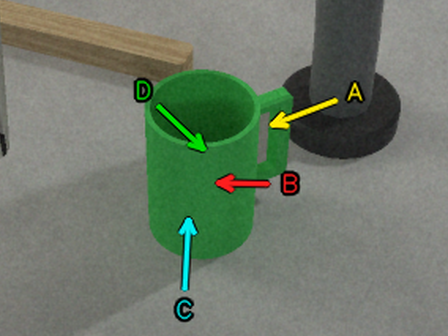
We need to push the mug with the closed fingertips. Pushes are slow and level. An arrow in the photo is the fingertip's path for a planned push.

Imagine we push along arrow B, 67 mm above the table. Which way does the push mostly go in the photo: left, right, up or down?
left

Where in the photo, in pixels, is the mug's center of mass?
(210, 168)

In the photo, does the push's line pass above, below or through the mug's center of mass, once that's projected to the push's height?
Below it

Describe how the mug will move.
It slides, and turns clockwise by about 20° (seen from above).
